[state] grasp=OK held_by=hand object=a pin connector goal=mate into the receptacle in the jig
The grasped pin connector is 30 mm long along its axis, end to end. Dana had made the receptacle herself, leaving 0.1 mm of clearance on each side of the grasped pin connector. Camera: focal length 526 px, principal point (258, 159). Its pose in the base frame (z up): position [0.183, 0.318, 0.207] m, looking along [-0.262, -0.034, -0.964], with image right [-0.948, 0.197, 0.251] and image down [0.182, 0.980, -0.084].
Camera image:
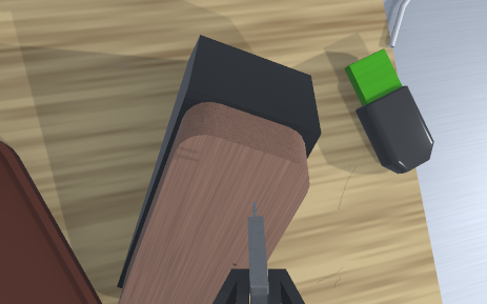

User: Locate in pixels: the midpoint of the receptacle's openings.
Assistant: (233, 267)
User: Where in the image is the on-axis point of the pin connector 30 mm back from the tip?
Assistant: (259, 296)
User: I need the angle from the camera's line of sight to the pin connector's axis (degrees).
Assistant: 35.3°
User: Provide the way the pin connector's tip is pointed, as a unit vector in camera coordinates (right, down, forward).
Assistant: [-0.04, -0.50, 0.86]
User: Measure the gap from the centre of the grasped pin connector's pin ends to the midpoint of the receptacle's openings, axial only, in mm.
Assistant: 17.2 mm
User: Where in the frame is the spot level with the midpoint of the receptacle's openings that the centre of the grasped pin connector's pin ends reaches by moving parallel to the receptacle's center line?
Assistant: (254, 165)
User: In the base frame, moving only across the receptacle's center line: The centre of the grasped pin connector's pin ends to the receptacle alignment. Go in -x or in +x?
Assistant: +x
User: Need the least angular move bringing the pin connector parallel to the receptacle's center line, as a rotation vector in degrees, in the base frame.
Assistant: [-5, 3, 0]
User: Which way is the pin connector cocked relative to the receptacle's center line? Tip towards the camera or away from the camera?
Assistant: Away
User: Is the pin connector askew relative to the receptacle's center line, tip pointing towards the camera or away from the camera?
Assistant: Away
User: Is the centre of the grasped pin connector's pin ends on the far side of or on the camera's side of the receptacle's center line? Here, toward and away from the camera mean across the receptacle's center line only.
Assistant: Camera's side
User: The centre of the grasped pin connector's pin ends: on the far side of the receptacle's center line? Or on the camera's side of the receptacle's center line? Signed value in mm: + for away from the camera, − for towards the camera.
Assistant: -40.2
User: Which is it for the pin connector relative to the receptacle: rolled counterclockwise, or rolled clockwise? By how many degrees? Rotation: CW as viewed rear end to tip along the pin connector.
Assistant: Unclear from this view: somewhere between 2.0° counterclockwise and 36.0° counterclockwise. I'd look again from closer, or from another side.
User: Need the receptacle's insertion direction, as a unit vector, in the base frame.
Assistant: [-0.32, -0.60, -0.73]
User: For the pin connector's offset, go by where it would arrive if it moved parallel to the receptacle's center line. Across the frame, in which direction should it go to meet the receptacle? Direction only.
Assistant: left
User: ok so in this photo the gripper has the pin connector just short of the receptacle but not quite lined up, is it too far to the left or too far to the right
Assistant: too far to the right
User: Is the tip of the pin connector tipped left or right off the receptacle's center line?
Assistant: Left
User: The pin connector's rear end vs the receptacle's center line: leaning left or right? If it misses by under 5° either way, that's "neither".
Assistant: neither
